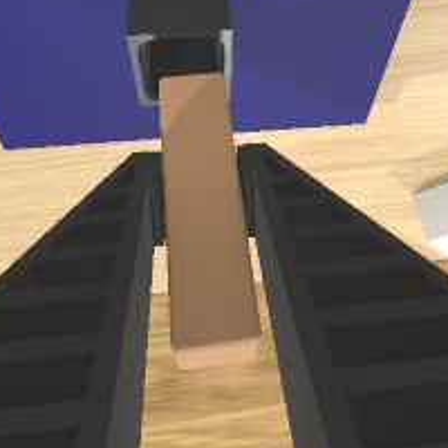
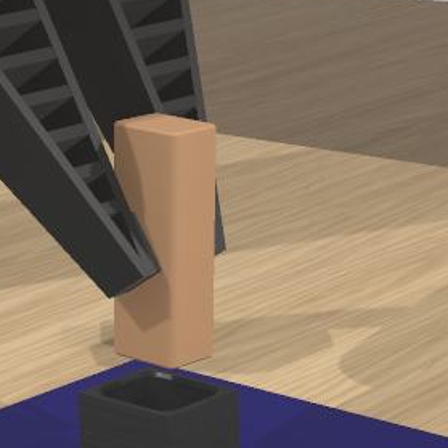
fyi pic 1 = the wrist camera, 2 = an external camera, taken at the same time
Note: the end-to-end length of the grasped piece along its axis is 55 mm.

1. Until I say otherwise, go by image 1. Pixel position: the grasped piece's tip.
(192, 97)
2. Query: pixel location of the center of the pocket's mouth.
(183, 71)
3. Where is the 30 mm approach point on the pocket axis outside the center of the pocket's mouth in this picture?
(187, 181)
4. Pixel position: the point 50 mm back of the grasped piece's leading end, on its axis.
(214, 324)
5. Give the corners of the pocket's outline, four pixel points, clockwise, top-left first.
(139, 42), (221, 38), (221, 95), (149, 100)
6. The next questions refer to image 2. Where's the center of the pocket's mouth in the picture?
(158, 390)
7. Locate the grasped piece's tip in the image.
(163, 355)
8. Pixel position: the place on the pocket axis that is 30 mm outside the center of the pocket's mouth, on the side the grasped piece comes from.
(154, 266)
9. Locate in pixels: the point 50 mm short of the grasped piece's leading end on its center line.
(165, 144)
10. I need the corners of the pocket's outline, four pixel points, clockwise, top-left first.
(93, 391), (148, 370), (222, 389), (167, 411)
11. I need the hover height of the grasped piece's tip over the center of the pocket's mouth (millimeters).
8.2 mm
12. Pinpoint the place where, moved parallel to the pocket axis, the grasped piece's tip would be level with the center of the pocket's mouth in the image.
(164, 388)
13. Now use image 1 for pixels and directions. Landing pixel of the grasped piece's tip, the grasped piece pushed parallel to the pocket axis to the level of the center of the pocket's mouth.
(191, 70)
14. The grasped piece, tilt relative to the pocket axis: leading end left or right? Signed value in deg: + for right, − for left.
-2
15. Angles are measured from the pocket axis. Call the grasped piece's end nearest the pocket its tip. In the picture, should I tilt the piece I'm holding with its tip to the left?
No
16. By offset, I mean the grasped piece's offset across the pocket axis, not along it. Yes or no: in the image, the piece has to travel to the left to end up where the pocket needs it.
Yes
